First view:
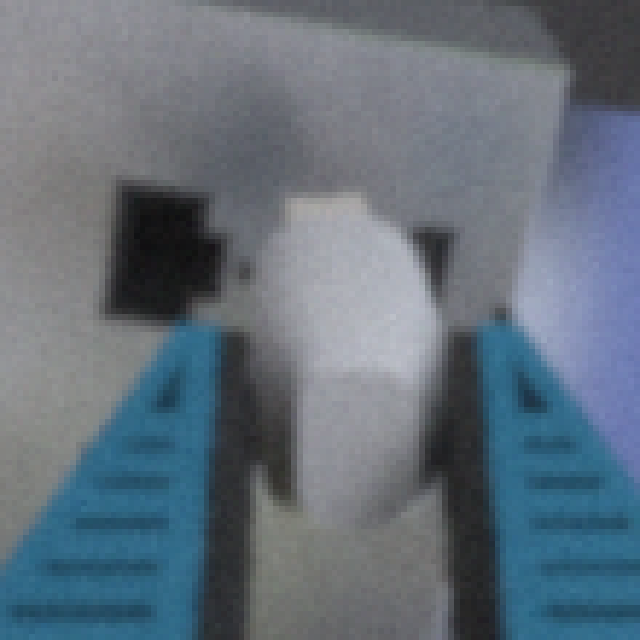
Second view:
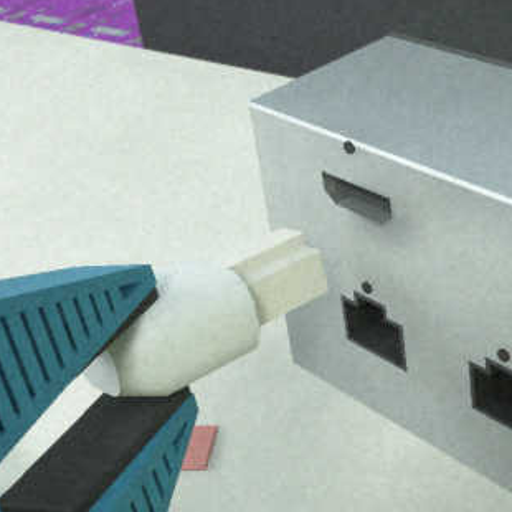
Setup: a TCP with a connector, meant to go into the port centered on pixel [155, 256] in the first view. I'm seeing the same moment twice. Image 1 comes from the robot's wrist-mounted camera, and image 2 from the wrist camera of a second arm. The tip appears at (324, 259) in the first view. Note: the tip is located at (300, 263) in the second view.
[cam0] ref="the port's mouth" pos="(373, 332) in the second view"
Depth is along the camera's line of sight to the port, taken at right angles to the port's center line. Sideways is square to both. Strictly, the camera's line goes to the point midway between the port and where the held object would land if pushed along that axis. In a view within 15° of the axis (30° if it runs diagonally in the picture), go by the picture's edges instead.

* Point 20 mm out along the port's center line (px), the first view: (126, 338)
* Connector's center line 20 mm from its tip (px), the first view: (340, 351)
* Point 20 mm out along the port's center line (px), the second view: (276, 395)
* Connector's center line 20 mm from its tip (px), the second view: (193, 316)
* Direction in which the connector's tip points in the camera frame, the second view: [0.75, -0.35, 0.56]
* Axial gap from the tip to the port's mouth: 8.0 mm
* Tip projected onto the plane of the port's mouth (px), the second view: (339, 240)
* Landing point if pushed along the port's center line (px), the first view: (326, 230)
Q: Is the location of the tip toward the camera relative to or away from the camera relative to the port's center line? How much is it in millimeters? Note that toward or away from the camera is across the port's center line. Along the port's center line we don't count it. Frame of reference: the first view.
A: Toward, 5.9 mm
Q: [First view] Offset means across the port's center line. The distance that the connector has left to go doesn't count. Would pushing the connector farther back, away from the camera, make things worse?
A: No
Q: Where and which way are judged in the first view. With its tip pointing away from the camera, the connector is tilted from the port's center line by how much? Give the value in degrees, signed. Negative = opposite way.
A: 0
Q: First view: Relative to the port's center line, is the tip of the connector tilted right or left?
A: Left
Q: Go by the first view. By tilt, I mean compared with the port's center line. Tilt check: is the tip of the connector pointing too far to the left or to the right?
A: left
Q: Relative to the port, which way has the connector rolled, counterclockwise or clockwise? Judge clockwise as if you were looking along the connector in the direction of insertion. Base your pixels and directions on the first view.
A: Counterclockwise
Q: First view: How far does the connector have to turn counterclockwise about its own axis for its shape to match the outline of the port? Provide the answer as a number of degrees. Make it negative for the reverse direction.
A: -10
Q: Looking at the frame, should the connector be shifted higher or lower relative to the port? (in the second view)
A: Lower
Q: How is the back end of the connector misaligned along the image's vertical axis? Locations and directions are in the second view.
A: Tilted up
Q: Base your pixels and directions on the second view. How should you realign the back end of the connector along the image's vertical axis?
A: Tilt it down
